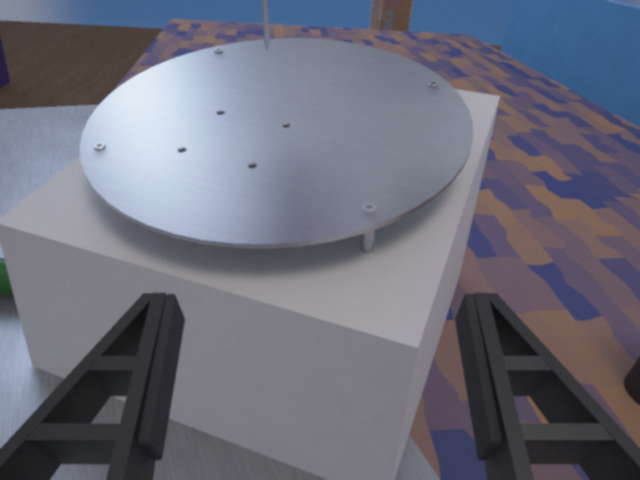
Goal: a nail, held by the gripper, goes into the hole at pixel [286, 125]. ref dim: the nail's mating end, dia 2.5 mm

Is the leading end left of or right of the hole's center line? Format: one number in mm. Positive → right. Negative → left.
-5.5

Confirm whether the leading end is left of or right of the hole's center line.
left

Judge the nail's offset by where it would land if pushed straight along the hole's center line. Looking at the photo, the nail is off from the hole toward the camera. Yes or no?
No

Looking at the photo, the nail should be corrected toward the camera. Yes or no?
Yes

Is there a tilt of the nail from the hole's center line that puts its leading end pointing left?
yes

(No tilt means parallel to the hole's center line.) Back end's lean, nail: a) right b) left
a
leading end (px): [267, 50]
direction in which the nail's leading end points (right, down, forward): [-0.01, 0.76, 0.65]
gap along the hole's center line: 12.8 mm
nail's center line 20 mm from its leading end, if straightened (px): [263, 5]
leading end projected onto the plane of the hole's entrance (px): [269, 77]
